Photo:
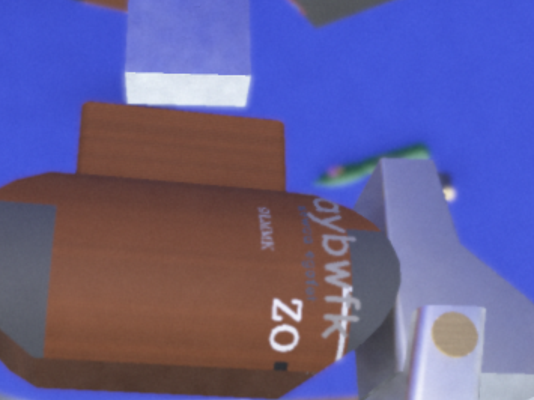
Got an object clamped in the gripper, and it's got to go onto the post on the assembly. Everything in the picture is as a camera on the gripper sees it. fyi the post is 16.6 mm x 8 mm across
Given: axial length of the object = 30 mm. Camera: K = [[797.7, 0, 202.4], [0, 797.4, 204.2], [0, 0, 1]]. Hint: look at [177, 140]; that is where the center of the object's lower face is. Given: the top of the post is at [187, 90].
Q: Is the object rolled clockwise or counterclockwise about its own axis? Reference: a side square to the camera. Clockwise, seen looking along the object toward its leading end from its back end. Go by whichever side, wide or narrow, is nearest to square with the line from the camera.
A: Clockwise
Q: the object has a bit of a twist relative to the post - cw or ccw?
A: cw
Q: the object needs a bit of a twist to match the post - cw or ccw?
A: ccw
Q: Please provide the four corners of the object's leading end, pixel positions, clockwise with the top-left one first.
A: [81, 98], [287, 119], [257, 174], [78, 158]
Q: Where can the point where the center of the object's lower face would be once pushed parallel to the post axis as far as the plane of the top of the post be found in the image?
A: [178, 68]
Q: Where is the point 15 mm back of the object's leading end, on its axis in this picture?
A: [173, 253]
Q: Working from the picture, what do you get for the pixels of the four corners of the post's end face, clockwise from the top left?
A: [124, 72], [251, 75], [245, 106], [127, 103]
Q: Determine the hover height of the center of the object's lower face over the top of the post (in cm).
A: 1.05
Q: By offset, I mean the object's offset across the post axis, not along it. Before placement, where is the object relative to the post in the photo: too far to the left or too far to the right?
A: It's too far to the left.
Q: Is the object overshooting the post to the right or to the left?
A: left
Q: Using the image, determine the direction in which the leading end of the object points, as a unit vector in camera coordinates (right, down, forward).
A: [0.02, -0.92, 0.40]
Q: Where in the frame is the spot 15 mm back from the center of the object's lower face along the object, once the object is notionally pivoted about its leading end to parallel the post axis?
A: [175, 253]
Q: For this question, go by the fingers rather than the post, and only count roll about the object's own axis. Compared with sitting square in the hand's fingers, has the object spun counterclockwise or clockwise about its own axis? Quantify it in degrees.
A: 7 degrees clockwise
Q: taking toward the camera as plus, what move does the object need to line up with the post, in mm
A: -5.2 mm
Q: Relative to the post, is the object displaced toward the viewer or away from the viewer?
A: Toward the viewer
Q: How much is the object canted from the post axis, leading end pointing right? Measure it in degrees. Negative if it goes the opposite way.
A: 1
